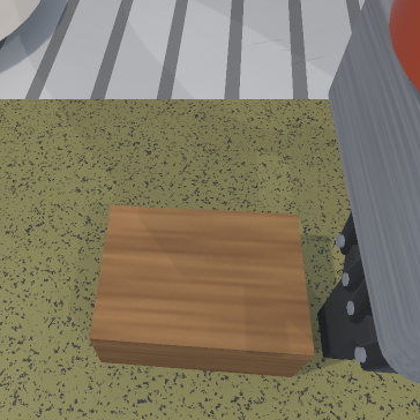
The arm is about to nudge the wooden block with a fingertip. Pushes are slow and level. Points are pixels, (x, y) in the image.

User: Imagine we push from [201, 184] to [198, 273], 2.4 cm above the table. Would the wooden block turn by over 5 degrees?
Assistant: No.

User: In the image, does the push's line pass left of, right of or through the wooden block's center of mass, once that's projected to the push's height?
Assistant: Through it

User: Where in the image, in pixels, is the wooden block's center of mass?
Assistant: [198, 288]

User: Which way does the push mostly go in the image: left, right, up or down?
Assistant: down
